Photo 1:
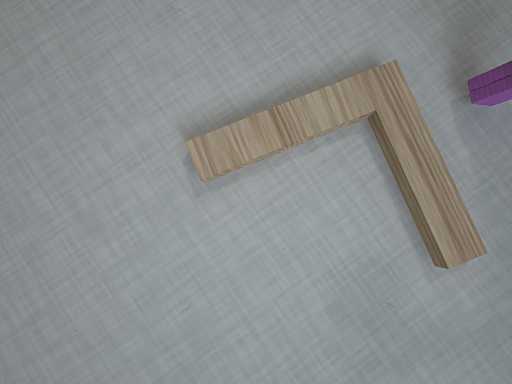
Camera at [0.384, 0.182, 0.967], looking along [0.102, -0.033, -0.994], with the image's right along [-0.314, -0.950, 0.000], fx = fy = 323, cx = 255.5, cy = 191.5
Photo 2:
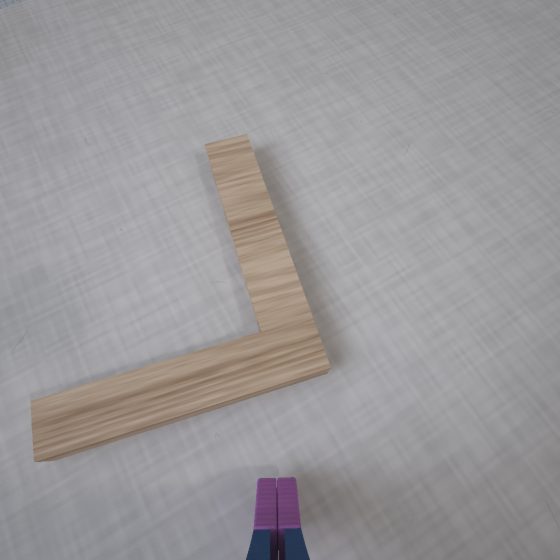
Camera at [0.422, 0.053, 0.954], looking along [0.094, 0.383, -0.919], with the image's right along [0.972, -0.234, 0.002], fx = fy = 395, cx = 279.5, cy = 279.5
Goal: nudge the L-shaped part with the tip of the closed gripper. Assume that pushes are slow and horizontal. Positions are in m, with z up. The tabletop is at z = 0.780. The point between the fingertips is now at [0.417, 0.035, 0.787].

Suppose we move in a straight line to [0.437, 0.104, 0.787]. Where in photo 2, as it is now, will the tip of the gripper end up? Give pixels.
[286, 318]

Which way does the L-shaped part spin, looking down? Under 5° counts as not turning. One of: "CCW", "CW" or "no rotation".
CCW
